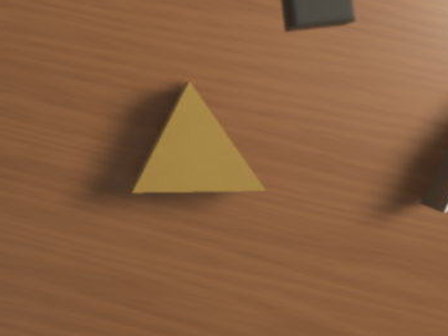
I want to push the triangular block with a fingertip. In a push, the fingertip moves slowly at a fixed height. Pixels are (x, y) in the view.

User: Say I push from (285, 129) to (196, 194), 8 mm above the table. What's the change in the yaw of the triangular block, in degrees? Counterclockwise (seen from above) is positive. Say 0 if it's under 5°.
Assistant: -58
